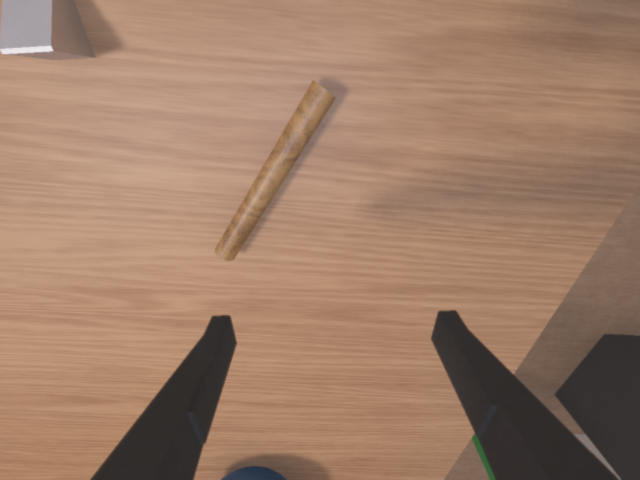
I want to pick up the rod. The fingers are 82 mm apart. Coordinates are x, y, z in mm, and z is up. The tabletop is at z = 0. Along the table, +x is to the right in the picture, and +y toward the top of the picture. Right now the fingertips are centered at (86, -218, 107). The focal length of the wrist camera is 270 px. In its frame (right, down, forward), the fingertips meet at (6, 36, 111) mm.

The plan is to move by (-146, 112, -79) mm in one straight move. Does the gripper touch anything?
No

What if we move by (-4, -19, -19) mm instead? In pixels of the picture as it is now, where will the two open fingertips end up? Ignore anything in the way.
(242, 327) and (404, 324)

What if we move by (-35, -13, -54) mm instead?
(202, 277) and (337, 274)

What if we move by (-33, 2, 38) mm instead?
(79, 427) and (369, 420)
